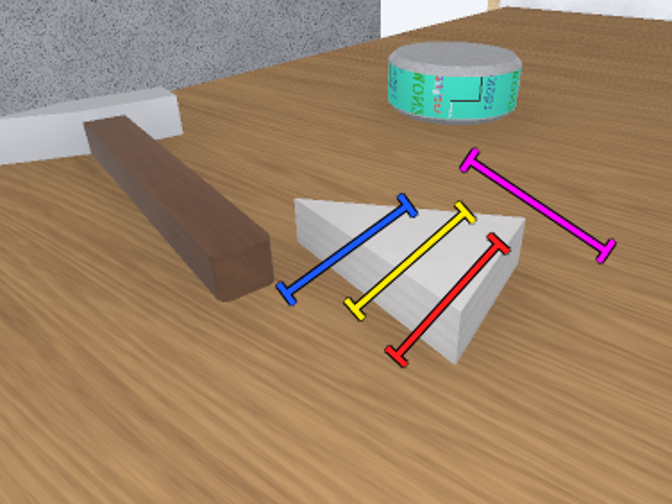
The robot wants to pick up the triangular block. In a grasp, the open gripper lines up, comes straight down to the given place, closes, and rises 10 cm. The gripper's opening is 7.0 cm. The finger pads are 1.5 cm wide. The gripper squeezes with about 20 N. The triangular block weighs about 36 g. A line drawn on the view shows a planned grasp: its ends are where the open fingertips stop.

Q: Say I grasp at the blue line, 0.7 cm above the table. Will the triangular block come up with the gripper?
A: Yes
